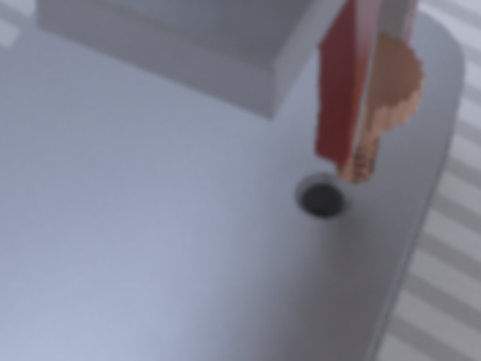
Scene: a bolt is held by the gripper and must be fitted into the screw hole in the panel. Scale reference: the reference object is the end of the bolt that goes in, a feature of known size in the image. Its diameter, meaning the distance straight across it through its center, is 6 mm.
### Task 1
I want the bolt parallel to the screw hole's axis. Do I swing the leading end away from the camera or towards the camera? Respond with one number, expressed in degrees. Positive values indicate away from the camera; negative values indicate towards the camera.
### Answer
-0.8
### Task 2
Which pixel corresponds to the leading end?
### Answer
[353, 169]
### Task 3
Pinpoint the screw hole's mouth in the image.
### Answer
[323, 195]
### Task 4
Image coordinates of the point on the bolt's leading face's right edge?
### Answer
[373, 171]
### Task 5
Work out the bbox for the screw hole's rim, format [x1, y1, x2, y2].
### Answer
[301, 178, 345, 213]
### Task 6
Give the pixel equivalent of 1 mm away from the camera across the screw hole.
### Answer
5.3
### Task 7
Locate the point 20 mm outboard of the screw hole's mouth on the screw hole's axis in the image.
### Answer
[333, 108]
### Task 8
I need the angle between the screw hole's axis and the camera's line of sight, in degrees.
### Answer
37.7
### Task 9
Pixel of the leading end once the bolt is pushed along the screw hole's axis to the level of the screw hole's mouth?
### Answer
[350, 192]
